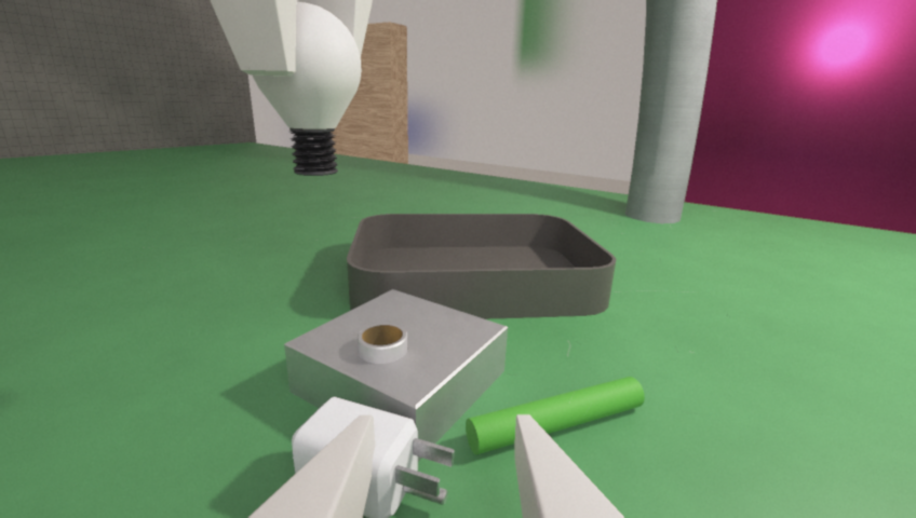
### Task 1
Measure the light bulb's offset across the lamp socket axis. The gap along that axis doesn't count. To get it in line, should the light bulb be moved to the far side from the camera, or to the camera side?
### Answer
To the camera side, 7.3 mm.
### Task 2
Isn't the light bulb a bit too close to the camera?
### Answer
No
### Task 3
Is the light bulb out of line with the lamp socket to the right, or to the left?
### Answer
left
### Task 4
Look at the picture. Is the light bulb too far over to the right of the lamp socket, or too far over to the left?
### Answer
left
